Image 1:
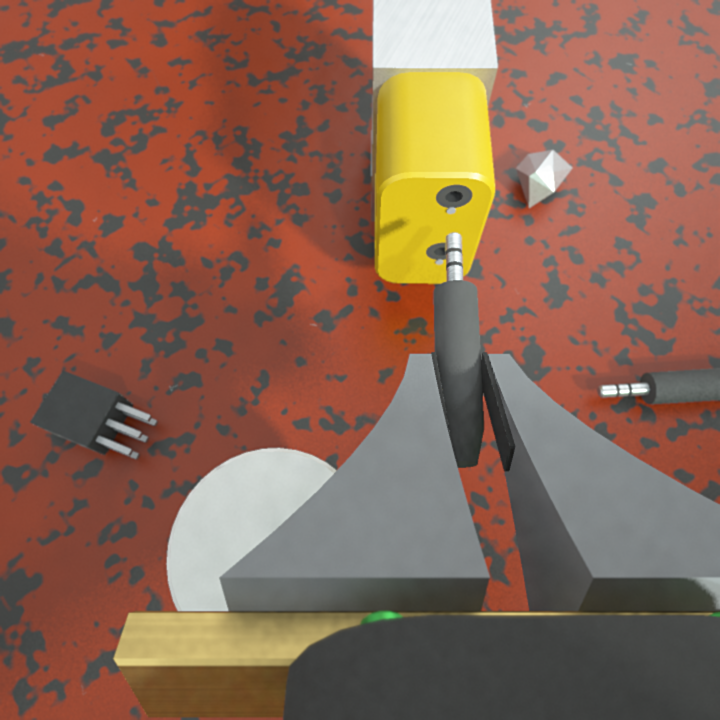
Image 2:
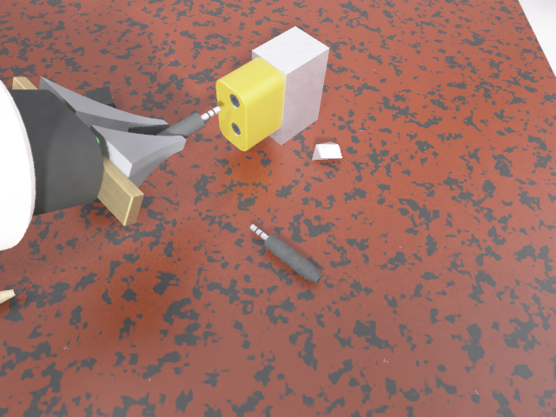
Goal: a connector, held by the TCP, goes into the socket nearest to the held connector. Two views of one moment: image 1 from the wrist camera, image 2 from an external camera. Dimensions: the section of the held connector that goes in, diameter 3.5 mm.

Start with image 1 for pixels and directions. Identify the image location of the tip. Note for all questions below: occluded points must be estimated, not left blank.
(453, 235)
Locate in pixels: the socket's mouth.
(454, 196)
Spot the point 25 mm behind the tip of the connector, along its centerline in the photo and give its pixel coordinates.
(456, 338)
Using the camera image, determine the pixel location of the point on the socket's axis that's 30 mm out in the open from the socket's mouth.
(461, 314)
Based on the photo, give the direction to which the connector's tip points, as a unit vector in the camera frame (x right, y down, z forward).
[0.04, -0.92, 0.39]
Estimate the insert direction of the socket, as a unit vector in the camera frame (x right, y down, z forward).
[0.01, -0.93, 0.38]
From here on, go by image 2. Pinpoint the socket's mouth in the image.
(234, 100)
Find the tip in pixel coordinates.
(219, 108)
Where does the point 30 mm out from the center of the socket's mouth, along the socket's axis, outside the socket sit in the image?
(192, 126)
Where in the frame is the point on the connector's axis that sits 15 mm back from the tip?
(197, 121)
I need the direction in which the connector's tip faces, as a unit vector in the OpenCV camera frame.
[0.73, -0.54, 0.42]
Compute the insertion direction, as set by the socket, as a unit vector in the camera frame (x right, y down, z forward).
[0.71, -0.56, 0.42]
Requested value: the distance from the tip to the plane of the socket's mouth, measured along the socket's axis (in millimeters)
11
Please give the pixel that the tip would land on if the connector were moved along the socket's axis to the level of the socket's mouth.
(233, 99)
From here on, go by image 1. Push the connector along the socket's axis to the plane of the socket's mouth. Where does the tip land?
(451, 196)
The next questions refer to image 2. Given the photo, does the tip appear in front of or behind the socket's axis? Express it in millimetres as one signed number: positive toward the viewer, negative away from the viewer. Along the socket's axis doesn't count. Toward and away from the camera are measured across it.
0
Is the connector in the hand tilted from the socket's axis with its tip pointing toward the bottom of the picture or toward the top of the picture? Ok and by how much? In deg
1 degree down
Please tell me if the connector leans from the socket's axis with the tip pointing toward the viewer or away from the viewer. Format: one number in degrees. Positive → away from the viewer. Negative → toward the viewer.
0
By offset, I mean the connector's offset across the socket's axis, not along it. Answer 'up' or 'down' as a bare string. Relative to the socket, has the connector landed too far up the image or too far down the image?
up
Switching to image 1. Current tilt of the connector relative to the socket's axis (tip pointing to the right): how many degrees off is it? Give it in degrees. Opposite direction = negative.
1
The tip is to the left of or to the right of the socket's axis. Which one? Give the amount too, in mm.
1 mm left
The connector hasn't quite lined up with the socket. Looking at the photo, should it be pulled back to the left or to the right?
It should be pulled back to the right.
